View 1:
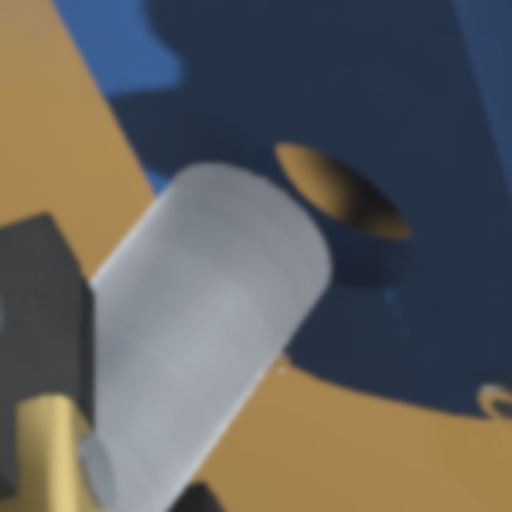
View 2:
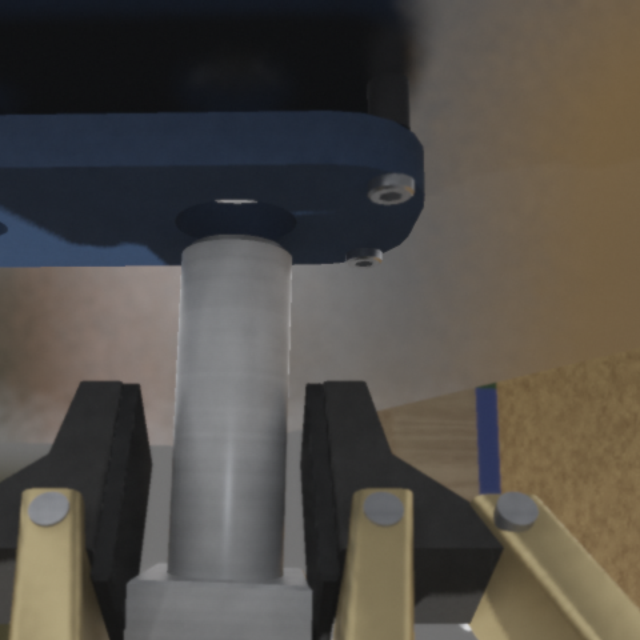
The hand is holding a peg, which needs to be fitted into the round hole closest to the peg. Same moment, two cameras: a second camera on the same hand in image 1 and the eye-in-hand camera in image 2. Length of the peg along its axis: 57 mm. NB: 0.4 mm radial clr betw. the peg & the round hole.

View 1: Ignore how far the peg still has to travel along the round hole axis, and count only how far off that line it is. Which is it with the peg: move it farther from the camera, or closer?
Move it closer to the camera, 4 mm.
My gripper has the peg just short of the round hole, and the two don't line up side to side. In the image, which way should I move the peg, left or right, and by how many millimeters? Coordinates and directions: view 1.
Right, 4 mm
